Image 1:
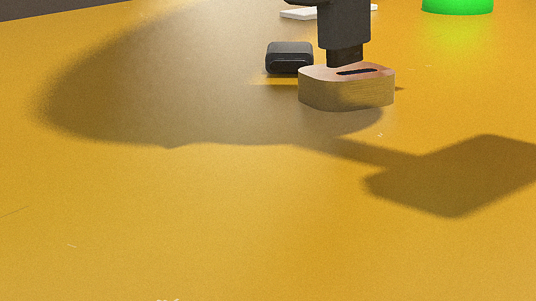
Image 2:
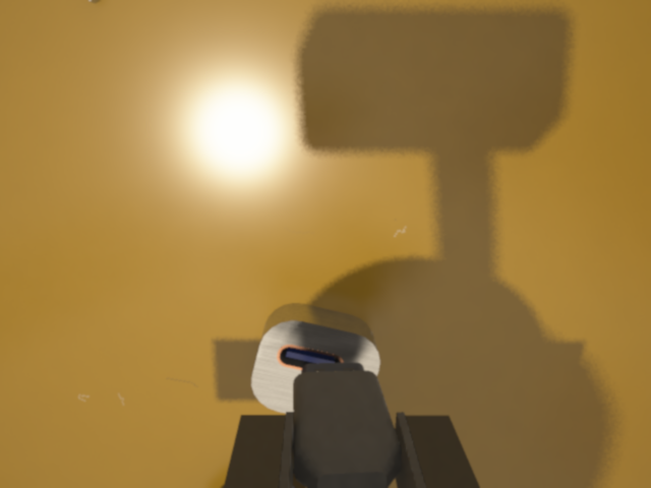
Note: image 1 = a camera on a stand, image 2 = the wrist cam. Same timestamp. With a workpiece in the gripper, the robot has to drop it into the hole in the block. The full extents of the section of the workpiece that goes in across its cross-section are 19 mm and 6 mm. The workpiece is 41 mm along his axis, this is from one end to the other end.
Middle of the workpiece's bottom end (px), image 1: (345, 63)
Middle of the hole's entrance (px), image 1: (356, 71)
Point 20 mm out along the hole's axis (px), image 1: (358, 24)
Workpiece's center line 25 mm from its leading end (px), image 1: (343, 2)
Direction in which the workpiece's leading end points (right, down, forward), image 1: [0.06, 0.93, 0.35]
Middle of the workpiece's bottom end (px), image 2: (332, 371)
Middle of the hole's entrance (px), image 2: (310, 360)
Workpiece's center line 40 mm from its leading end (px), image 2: (351, 481)
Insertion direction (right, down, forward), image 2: [-0.03, -0.28, 0.96]
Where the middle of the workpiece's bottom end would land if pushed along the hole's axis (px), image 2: (331, 362)
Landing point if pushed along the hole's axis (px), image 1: (344, 74)
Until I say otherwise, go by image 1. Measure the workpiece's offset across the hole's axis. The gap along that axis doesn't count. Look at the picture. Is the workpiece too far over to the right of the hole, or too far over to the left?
left
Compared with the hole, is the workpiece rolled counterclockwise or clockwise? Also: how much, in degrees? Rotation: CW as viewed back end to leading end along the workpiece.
Counterclockwise, 13.9°
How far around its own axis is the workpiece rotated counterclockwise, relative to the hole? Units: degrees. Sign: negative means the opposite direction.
13.9
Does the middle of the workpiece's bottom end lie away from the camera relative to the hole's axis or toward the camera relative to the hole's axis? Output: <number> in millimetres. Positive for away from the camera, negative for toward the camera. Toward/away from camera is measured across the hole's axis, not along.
-4.4
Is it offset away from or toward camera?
Toward
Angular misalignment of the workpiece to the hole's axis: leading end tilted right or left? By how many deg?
Right, 2.5°
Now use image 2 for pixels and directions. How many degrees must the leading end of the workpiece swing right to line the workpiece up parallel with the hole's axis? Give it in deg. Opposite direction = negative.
2.9
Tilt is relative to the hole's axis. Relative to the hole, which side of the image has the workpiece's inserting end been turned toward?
Left
